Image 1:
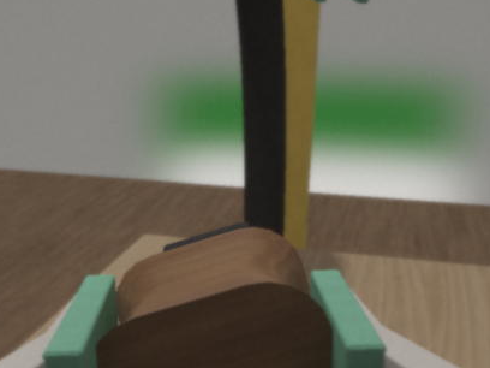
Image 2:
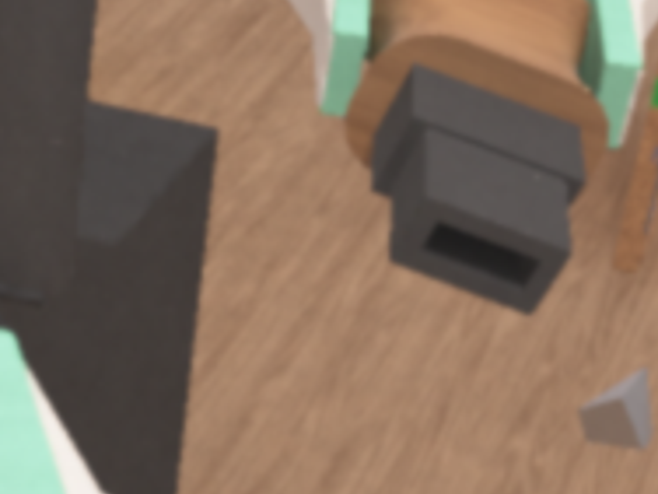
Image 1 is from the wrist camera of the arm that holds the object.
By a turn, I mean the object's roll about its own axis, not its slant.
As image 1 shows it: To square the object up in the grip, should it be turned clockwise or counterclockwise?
clockwise
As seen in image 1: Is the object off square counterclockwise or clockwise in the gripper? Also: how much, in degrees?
counterclockwise, 16 degrees
